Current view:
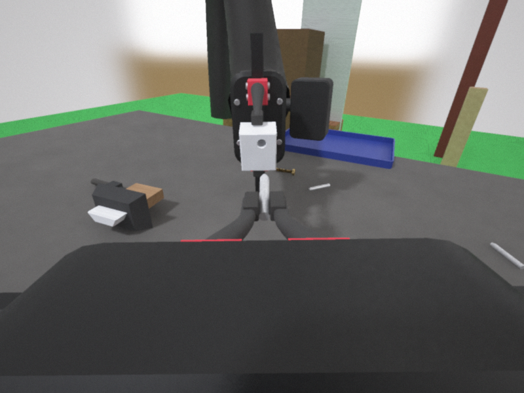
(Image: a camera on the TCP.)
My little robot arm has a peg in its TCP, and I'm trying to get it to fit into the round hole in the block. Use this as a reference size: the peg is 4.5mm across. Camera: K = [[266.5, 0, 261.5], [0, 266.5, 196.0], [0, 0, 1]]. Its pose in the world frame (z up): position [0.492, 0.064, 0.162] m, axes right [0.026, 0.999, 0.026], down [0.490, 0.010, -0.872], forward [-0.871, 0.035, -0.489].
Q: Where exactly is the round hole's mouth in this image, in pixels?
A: (261,143)
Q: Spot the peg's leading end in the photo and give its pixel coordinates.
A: (264,176)
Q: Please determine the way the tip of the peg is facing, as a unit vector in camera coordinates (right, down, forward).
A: [0.01, -0.58, 0.81]
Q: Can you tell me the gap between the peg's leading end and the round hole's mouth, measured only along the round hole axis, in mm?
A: 31.7
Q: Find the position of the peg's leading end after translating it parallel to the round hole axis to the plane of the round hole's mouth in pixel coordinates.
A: (263,146)
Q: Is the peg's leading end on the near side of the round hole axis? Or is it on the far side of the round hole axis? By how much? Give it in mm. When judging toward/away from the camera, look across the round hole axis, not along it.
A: 1.5 mm to the far side
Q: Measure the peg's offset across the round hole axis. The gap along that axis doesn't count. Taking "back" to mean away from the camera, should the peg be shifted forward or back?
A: forward
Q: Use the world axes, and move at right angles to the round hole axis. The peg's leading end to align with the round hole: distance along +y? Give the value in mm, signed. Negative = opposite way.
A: -1.4
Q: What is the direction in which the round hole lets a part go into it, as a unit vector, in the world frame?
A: [-0.99, 0.02, 0.17]
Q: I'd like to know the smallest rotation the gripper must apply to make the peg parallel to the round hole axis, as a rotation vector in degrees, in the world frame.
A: [0, 4, 1]
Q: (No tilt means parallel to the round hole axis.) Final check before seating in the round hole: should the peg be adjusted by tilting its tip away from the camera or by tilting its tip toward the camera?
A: It should be adjusted by tilting its tip 3.6° toward the camera.
